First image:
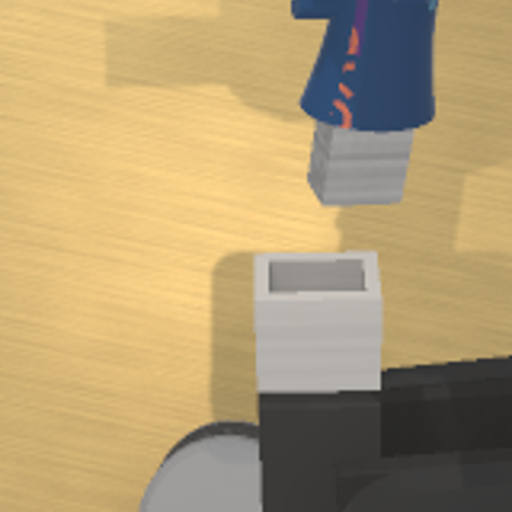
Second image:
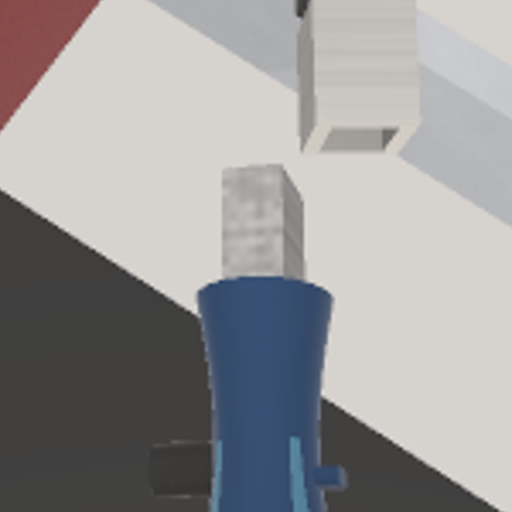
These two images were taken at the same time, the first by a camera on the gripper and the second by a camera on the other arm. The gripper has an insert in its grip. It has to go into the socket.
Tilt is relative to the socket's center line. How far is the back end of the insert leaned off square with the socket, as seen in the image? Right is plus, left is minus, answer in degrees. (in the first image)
8°
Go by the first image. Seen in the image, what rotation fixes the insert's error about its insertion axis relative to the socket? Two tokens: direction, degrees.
clockwise 17
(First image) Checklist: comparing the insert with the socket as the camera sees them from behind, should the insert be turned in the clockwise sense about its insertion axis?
Yes
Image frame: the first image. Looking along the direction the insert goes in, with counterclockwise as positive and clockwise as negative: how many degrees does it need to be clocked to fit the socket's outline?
-17°
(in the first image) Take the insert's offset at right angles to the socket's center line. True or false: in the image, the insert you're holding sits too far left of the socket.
False
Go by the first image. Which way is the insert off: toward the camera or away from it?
Away from the camera, 8 mm.
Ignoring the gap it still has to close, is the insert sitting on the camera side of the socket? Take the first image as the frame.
No
